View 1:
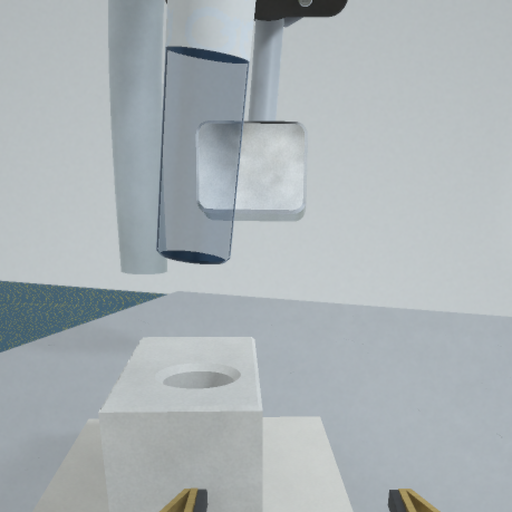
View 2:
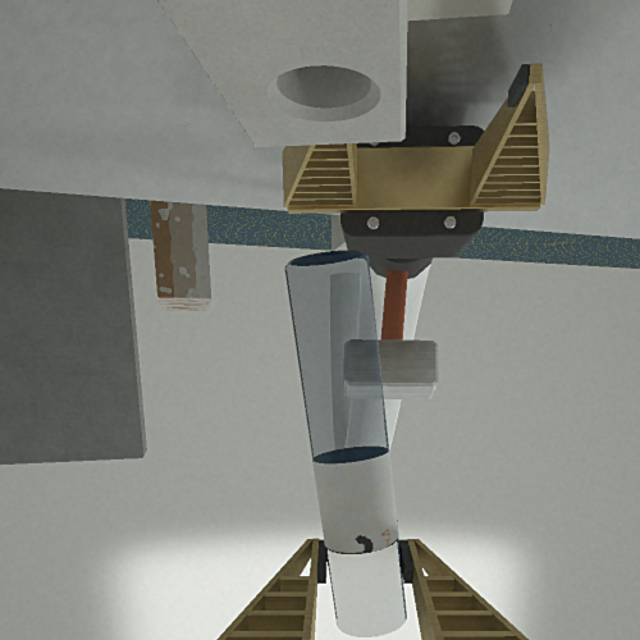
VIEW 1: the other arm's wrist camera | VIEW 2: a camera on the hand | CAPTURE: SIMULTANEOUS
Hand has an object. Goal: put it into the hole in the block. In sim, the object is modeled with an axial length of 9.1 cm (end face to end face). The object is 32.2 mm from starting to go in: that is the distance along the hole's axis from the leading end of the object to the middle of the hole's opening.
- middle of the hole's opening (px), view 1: (198, 374)
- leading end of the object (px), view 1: (193, 257)
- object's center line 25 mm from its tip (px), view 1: (200, 152)
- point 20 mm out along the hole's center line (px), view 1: (195, 303)
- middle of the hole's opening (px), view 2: (324, 96)
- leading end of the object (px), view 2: (326, 258)
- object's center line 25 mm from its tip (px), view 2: (340, 370)
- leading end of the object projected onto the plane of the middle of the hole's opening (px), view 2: (324, 96)
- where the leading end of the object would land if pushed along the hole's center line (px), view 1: (198, 374)
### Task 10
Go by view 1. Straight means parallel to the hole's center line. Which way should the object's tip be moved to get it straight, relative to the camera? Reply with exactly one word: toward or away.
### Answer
toward
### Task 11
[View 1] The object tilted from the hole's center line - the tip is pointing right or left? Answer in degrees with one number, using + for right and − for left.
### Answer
-6.6
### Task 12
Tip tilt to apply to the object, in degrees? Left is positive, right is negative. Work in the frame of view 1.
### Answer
-6.6°
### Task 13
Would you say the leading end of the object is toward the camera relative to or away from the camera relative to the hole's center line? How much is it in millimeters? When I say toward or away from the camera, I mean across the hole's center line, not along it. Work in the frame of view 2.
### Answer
0 mm
